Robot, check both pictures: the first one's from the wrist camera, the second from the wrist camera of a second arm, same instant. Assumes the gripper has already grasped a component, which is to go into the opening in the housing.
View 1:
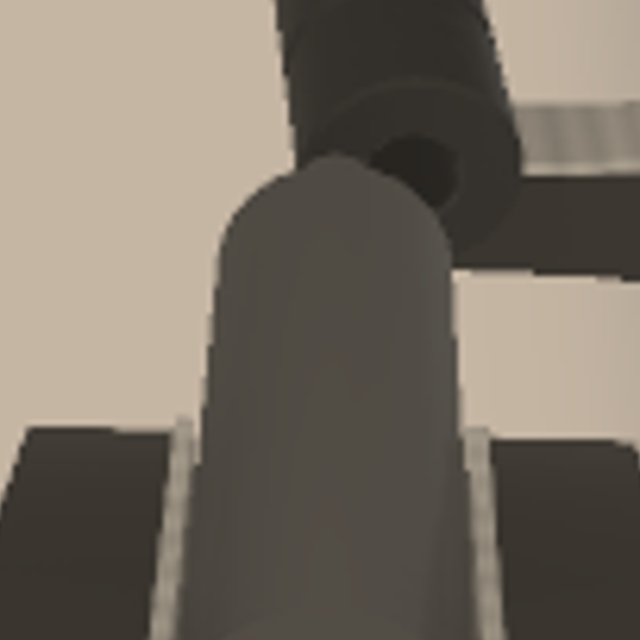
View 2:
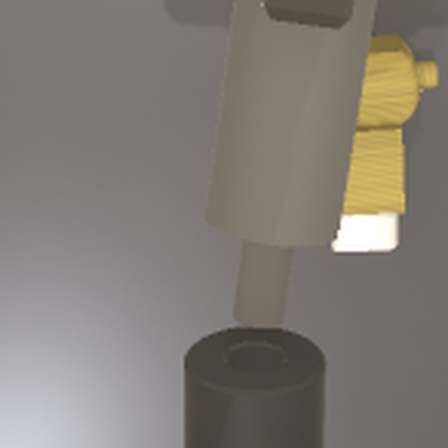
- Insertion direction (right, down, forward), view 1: [-0.07, -0.43, 0.90]
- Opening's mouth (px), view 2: x=255, y=356
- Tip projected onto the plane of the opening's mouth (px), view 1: x=333, y=178
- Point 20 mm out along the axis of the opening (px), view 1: x=453, y=390
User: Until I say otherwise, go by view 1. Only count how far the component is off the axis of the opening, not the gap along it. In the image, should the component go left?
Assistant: No
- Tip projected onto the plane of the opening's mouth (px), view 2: x=257, y=334
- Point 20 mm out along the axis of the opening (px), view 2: x=256, y=155
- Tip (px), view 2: x=257, y=319
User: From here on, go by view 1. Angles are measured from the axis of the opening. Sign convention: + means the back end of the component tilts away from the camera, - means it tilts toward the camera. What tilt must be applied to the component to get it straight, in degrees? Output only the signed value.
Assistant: +8.3
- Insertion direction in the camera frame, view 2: [-0.01, 0.95, 0.32]
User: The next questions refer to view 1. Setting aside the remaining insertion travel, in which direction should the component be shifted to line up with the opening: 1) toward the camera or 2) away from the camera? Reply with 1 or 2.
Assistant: 2
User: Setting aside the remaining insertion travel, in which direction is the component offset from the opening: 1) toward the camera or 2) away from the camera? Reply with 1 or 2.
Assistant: 1
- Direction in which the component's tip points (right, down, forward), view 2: [-0.14, 0.96, 0.22]
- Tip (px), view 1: x=336, y=193
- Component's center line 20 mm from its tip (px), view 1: x=332, y=365
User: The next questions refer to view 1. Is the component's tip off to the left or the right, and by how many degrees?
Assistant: The right, 4.1°
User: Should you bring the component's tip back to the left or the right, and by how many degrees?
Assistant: The left, 4.1°
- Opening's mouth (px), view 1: x=412, y=178
